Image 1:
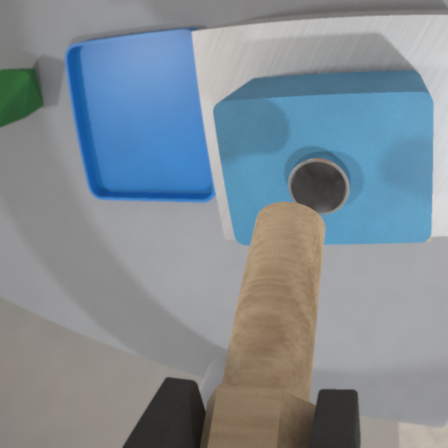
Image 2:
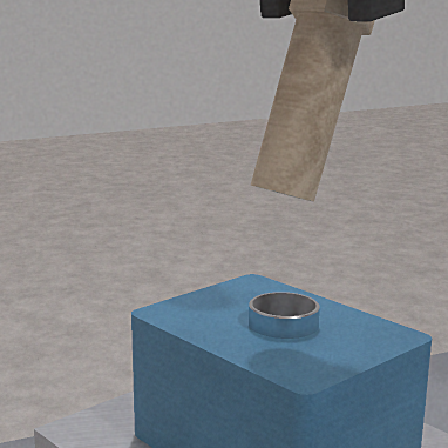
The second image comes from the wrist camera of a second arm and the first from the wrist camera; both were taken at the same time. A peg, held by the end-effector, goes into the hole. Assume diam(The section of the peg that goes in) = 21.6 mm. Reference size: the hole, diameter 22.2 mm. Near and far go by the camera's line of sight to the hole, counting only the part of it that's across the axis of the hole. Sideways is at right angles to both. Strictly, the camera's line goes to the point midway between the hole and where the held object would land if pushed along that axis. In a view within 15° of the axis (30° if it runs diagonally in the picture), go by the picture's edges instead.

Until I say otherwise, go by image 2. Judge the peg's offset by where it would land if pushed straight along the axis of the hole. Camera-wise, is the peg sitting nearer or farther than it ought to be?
nearer
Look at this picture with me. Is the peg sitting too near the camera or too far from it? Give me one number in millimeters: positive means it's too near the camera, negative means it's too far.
+6 mm
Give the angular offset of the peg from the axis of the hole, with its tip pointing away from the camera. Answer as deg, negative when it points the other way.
-15
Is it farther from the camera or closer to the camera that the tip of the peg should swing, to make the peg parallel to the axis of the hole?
Farther
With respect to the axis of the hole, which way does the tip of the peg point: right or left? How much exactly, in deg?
Left, 14 deg
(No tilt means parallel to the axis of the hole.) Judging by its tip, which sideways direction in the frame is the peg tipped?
Left
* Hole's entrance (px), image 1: [318, 188]
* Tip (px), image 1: [290, 226]
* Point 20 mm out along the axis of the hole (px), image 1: [311, 211]
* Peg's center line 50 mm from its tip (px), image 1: [267, 380]
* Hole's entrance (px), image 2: [284, 304]
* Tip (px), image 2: [282, 193]
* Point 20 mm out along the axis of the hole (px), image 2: [286, 250]
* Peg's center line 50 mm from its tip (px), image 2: [324, 42]
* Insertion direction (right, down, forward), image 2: [0.02, 0.94, 0.33]
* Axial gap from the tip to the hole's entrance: 42 mm
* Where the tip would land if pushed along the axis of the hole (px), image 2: [278, 310]
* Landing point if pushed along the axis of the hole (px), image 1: [309, 174]
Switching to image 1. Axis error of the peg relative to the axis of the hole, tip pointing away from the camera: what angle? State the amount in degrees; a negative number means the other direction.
-19
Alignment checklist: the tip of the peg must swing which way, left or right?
right
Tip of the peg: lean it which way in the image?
Right
